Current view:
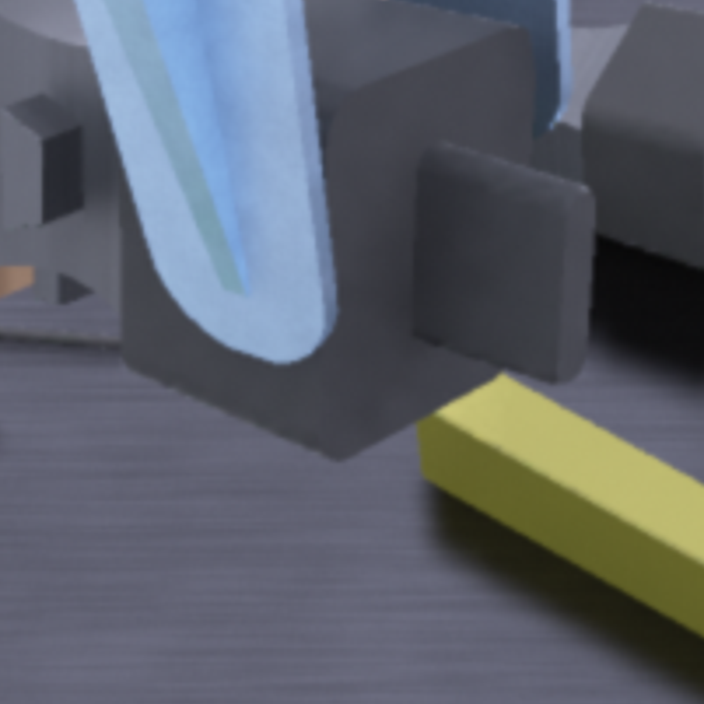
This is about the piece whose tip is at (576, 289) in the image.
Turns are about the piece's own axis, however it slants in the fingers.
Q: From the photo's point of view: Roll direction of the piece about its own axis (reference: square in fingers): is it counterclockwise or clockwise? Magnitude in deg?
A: Clockwise, 17 deg

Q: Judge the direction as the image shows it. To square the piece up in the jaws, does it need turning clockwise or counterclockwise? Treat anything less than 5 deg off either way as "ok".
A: Counterclockwise

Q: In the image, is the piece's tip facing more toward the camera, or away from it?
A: Toward

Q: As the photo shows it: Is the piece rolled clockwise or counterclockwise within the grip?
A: Clockwise

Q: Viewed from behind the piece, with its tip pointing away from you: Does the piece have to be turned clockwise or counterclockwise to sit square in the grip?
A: Clockwise
